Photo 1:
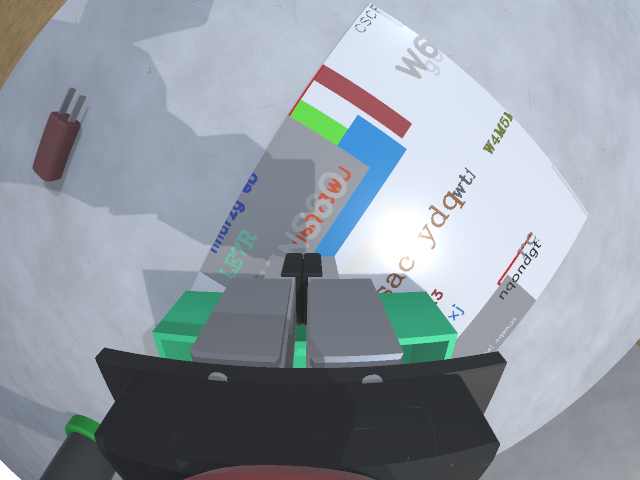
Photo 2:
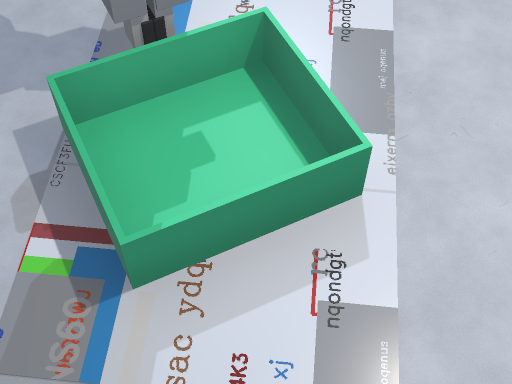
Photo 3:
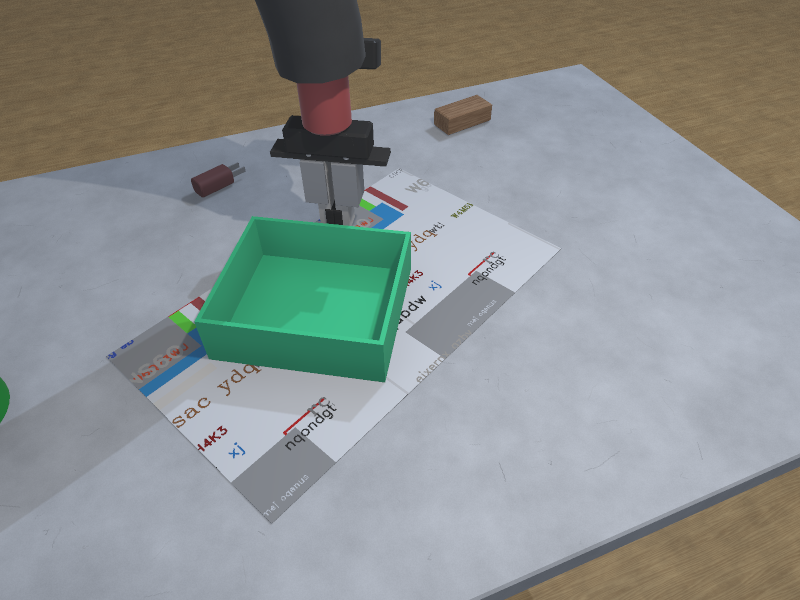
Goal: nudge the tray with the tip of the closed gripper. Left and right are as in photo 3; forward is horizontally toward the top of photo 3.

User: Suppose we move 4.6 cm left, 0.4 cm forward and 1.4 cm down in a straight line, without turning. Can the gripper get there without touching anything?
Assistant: Yes
